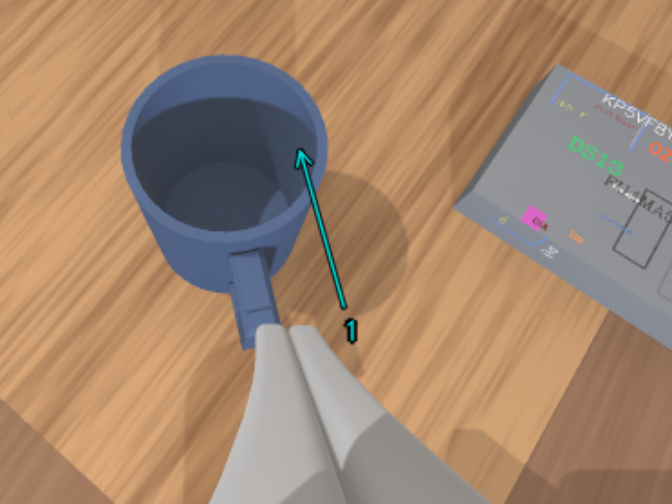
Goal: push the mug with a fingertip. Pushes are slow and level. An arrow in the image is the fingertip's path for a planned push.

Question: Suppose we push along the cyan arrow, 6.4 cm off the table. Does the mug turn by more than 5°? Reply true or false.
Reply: true

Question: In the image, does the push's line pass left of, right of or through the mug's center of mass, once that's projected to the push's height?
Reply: Right of it

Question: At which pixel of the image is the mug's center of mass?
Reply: (228, 209)
